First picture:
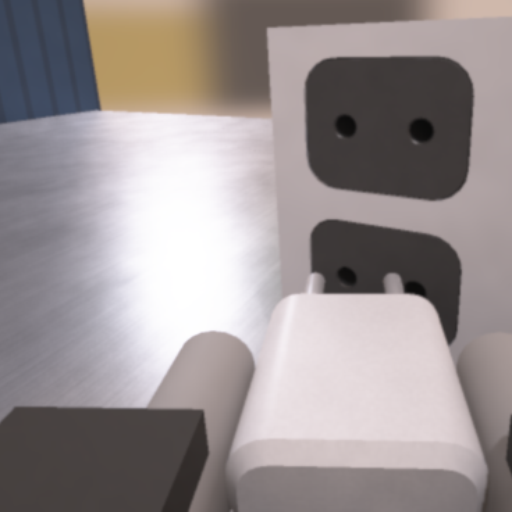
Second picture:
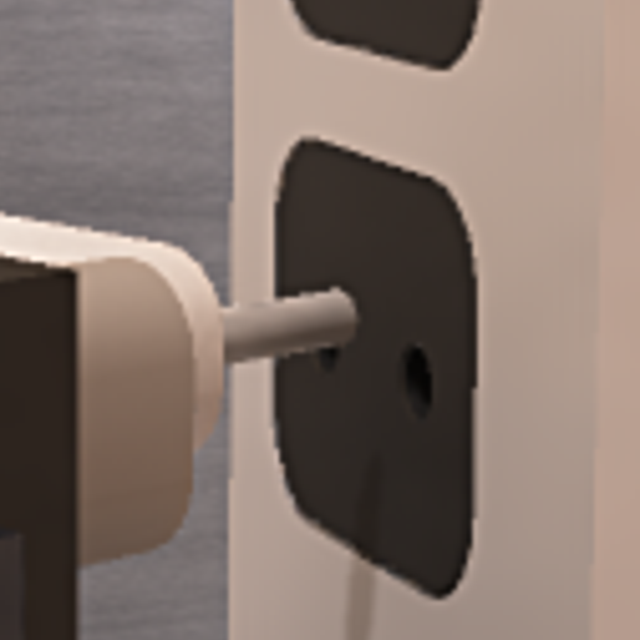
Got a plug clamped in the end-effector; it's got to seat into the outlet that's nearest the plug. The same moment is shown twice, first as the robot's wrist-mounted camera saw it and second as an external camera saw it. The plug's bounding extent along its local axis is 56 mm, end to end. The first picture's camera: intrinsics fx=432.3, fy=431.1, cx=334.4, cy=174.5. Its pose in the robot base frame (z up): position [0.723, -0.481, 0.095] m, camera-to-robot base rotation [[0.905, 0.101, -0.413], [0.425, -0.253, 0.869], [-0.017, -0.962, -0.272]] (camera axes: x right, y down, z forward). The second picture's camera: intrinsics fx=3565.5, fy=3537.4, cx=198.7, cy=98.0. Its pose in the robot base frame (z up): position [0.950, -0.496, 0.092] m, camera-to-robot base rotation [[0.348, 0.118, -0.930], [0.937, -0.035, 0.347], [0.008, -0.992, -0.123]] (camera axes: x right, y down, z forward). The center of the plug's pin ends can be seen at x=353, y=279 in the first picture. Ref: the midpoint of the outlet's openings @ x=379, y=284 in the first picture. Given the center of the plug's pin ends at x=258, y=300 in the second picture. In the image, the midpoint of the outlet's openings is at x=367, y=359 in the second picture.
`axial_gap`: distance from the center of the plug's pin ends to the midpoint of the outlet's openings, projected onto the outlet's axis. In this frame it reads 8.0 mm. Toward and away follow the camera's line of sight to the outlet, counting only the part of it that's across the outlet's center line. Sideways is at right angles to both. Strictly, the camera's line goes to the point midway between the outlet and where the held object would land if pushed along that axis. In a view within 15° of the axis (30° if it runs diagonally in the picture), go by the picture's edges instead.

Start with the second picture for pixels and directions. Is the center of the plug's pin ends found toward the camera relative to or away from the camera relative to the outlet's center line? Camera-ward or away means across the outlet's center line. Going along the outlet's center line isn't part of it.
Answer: away
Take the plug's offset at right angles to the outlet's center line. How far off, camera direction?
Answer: 2.9 mm too far from the camera.
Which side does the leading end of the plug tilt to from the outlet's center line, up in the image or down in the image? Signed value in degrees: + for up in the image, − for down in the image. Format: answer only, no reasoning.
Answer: +4
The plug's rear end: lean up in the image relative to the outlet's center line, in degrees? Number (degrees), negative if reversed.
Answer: -4
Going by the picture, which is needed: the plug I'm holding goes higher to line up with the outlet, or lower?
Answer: lower
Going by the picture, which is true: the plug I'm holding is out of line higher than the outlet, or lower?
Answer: higher
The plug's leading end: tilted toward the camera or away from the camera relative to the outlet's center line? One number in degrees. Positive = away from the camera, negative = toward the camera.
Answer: +23
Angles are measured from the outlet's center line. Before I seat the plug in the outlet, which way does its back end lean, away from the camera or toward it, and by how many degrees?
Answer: Toward the camera, by 23 degrees.
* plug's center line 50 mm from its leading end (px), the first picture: x=355, y=461
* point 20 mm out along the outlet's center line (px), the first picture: x=349, y=326
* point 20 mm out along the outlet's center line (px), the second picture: x=134, y=375
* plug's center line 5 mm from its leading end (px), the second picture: x=213, y=308
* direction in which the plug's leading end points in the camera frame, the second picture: [0.73, -0.08, 0.68]
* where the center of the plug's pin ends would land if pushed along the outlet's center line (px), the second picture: x=349, y=295
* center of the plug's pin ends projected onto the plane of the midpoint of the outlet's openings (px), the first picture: x=365, y=265
